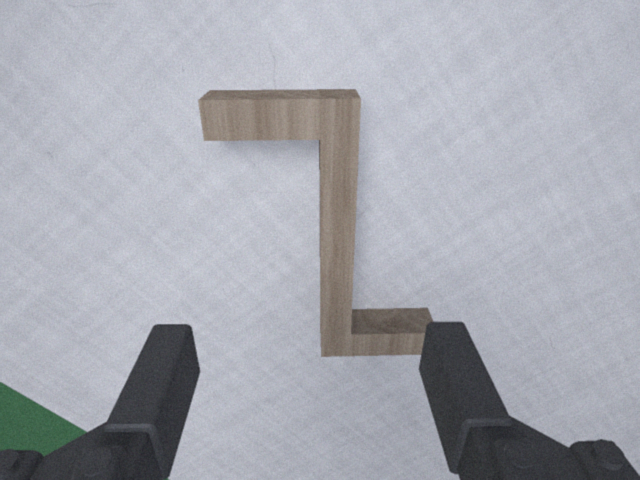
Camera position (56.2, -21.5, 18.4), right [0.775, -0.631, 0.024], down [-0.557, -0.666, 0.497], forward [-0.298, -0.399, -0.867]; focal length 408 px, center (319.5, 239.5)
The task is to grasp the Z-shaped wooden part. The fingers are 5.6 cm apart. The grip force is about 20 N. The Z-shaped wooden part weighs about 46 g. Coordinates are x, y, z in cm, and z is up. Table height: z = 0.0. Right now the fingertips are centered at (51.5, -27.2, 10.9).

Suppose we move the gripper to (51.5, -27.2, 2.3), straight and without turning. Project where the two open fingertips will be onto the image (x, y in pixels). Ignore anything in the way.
(244, 203) and (374, 203)

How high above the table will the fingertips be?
2.3 cm

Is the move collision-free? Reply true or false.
true

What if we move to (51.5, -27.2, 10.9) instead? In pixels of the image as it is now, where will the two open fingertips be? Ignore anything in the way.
(199, 350) and (423, 348)

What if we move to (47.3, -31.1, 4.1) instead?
(232, 333) and (354, 331)

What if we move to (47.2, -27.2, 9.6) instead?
(109, 386) and (292, 383)

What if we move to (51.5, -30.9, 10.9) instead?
(295, 422) and (490, 419)

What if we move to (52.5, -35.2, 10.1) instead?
(404, 453) and (568, 450)

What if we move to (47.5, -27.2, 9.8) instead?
(112, 388) and (299, 386)

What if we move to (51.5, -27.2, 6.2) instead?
(229, 250) and (389, 249)
